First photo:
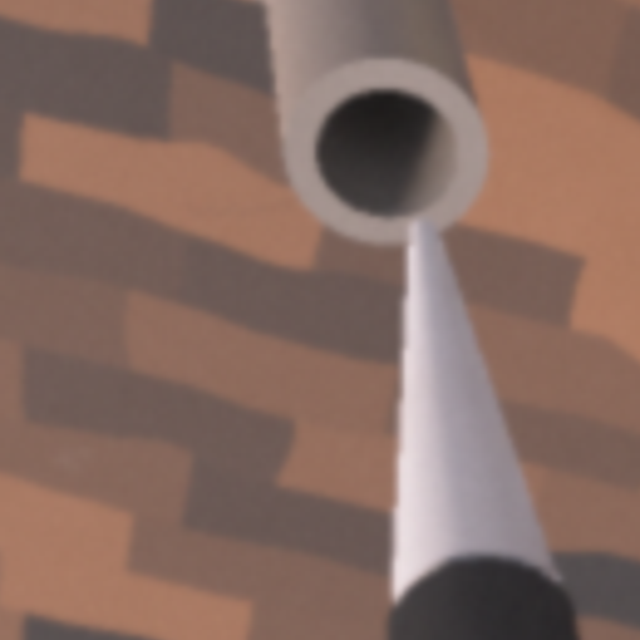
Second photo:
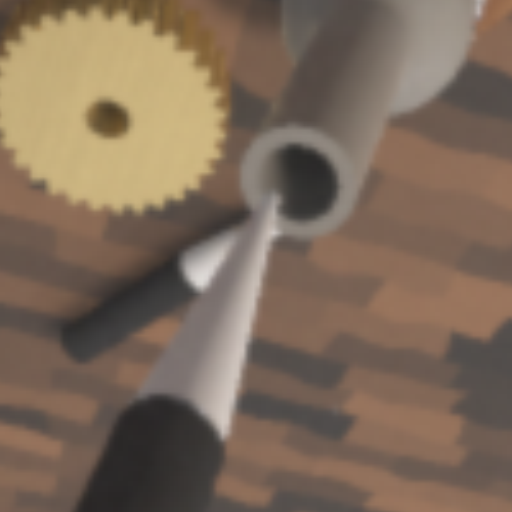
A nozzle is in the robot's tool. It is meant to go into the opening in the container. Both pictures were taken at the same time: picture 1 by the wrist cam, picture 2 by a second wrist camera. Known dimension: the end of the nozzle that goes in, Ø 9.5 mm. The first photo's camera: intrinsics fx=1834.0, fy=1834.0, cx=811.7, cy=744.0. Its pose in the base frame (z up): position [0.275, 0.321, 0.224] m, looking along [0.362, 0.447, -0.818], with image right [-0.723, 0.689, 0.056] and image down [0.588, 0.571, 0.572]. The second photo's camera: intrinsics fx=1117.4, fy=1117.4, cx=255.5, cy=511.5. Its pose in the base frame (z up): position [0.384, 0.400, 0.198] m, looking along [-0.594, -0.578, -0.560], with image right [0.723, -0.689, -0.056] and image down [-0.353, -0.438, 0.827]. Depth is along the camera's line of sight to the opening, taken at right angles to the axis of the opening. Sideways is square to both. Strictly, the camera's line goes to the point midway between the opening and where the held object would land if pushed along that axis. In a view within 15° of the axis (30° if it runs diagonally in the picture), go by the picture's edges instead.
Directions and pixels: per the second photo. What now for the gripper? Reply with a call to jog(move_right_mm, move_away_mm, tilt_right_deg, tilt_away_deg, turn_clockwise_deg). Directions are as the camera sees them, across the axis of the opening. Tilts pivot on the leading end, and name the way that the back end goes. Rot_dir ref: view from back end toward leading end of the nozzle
jog(2.1, 1.1, -2, -1, 0)
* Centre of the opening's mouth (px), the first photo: [387, 154]
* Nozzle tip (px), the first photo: [424, 230]
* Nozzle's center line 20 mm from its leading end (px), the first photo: [447, 390]
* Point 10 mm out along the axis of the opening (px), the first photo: [401, 226]
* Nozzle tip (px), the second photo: [270, 199]
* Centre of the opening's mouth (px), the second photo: [298, 183]
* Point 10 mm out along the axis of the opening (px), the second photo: [279, 224]
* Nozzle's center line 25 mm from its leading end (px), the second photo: [219, 324]
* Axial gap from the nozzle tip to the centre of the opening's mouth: 0.78 cm
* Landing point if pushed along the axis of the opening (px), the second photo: [286, 168]
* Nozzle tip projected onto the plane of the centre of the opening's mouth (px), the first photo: [412, 175]
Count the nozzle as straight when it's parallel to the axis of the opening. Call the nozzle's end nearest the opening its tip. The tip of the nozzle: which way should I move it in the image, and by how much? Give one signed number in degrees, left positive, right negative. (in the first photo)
1.7°
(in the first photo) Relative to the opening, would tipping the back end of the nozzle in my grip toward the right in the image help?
Yes
